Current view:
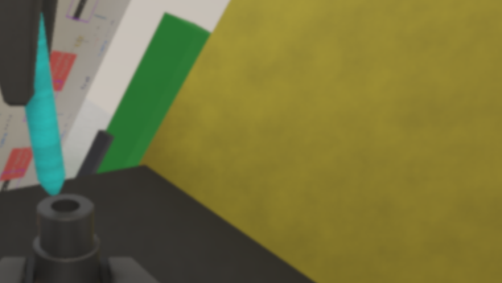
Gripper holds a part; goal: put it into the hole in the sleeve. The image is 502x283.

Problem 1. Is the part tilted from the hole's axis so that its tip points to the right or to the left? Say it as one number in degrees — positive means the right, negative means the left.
6.3
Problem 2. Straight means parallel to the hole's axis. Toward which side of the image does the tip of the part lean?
Right
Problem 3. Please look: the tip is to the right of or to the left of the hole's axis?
Left
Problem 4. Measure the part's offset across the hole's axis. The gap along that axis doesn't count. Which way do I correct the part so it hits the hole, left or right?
right
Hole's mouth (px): (65, 205)
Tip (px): (54, 192)
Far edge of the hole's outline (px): (65, 199)
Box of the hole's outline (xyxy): [50, 199, 80, 212]
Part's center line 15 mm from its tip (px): (43, 129)
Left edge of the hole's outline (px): (50, 206)
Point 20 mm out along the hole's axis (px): (63, 121)
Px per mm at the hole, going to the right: 4.3
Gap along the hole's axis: 3.4 mm
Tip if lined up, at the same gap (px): (65, 192)
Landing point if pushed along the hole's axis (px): (54, 205)
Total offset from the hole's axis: 2.5 mm
